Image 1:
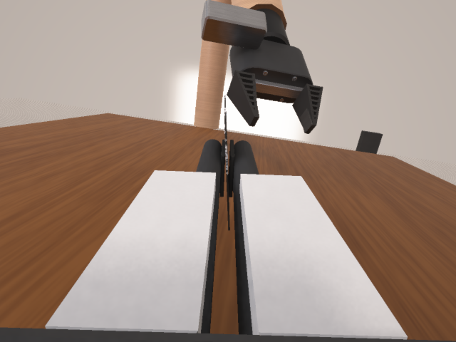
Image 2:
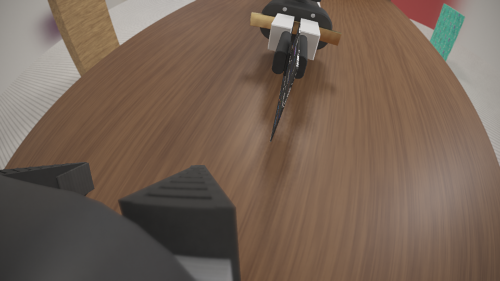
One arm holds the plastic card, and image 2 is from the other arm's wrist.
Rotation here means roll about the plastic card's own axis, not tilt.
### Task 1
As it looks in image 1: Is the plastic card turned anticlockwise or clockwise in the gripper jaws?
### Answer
Anticlockwise
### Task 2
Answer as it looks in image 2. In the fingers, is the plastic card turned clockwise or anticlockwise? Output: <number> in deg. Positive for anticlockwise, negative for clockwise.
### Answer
-4
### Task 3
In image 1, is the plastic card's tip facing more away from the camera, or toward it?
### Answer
Away
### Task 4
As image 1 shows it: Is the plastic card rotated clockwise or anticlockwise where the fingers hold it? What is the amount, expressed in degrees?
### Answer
Anticlockwise, 4°
